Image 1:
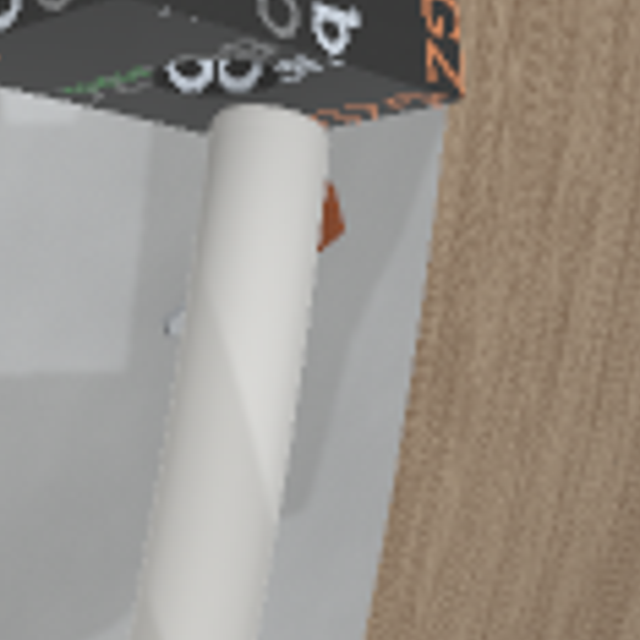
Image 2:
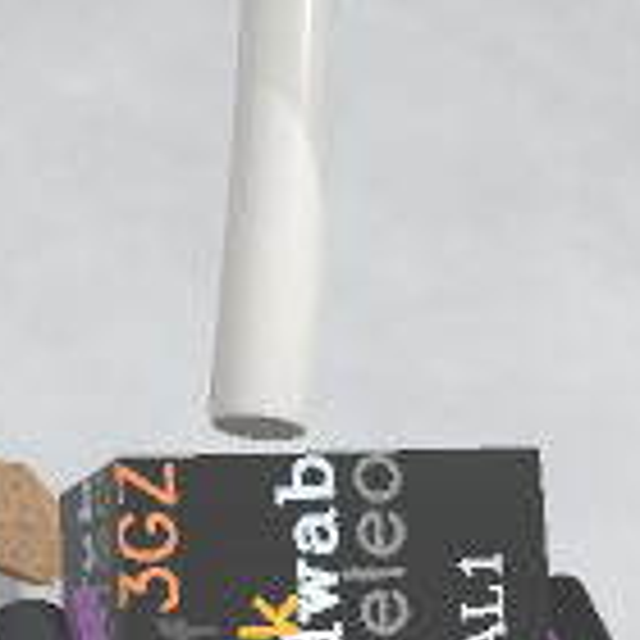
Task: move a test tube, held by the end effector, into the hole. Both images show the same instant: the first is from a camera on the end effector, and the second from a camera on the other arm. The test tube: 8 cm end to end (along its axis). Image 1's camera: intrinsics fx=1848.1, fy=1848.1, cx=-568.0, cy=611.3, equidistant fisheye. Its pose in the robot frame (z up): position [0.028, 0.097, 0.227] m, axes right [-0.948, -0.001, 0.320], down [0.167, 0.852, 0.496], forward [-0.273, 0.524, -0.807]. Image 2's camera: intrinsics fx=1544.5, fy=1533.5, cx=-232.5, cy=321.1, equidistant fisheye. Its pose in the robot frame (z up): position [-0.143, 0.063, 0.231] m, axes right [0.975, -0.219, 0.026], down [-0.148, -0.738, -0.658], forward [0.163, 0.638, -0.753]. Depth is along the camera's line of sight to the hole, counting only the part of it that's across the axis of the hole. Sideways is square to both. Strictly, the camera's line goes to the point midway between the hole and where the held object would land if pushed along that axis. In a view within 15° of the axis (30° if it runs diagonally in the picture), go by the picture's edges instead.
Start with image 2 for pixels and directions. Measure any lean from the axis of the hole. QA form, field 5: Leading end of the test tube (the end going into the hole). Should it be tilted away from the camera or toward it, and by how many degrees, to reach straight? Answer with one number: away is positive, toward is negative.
6°
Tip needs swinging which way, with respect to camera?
Away from the camera.
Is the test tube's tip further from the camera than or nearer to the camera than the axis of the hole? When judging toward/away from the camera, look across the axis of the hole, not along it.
Nearer
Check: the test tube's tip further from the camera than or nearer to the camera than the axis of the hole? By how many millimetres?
3 mm nearer
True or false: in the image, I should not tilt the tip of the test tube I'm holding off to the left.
True
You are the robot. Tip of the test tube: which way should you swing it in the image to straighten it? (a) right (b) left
a
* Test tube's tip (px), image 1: (271, 125)
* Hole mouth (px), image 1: (216, 77)
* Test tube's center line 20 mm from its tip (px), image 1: (239, 365)
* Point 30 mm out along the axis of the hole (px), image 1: (224, 452)
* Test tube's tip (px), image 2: (258, 428)
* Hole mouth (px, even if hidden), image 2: (292, 468)
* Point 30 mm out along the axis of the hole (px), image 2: (268, 168)
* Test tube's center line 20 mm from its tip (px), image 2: (275, 229)
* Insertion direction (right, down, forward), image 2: [0.00, 0.97, -0.23]
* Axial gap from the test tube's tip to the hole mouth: 4 mm
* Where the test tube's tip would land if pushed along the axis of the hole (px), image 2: (260, 466)
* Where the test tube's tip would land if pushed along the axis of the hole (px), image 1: (268, 81)
